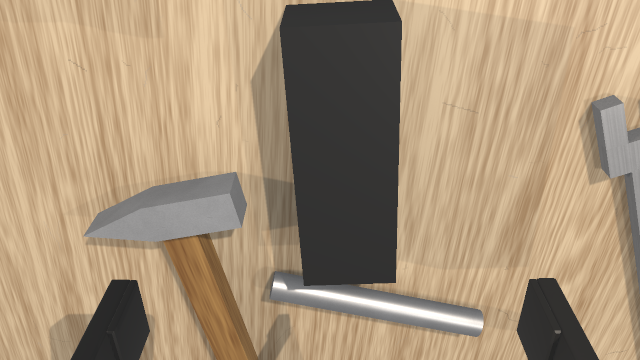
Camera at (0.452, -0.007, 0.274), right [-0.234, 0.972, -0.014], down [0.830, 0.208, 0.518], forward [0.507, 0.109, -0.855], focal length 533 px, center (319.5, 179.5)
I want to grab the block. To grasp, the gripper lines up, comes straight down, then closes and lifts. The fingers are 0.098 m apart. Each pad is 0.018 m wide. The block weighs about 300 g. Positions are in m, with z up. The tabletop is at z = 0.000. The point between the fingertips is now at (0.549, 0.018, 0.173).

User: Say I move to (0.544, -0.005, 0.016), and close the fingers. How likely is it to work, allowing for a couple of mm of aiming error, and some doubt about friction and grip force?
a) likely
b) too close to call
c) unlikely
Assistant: c

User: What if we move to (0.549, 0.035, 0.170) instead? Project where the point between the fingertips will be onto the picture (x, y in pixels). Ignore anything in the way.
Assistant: (394, 308)

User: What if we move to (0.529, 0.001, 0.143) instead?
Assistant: (291, 171)

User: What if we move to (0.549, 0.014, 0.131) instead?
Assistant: (319, 210)
